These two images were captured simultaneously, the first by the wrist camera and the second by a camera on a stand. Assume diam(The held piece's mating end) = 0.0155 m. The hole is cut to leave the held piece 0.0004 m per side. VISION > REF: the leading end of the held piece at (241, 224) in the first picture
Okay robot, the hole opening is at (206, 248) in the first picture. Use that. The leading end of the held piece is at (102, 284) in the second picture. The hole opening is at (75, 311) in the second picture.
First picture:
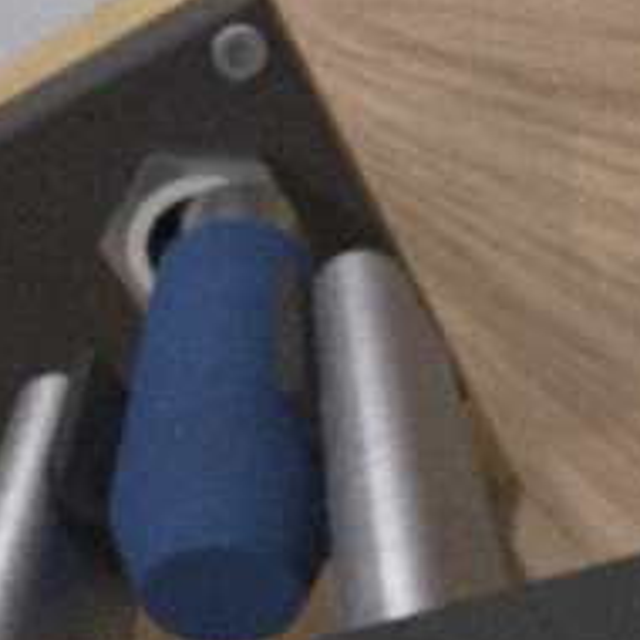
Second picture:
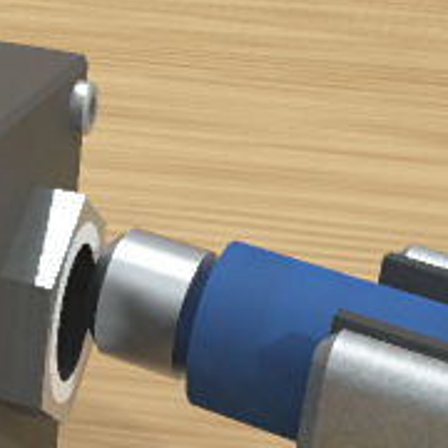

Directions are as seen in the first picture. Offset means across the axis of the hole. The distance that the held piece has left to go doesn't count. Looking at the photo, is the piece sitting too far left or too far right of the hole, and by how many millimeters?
Too far right, 4.8 mm
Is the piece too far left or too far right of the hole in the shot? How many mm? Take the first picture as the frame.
Right, 4.8 mm
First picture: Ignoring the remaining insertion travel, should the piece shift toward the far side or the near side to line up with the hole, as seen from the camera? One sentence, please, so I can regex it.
It should shift toward the far side.
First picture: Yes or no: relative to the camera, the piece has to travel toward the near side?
No
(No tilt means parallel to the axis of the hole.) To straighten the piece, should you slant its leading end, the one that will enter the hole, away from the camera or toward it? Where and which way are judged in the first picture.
away
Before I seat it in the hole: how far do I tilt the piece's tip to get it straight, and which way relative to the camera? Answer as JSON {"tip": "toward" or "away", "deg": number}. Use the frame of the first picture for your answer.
{"tip": "away", "deg": 7}
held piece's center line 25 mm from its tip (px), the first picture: (234, 353)
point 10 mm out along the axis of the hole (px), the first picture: (206, 286)
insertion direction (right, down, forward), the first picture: [-0.04, -0.43, 0.90]
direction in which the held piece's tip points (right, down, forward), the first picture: [0.04, -0.53, 0.85]
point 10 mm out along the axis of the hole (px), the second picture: (160, 330)
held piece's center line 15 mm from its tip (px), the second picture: (224, 325)
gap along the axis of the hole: 1.5 mm
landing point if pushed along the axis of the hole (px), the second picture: (90, 282)
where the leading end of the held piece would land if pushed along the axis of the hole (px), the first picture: (240, 219)
